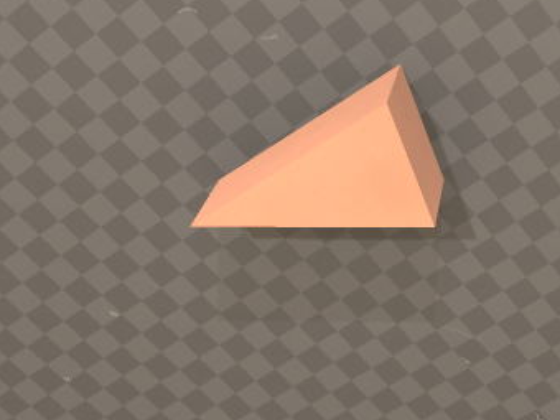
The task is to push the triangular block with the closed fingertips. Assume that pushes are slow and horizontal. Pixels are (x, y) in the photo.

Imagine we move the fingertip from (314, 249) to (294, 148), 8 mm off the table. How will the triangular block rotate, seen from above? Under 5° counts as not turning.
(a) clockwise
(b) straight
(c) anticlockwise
a
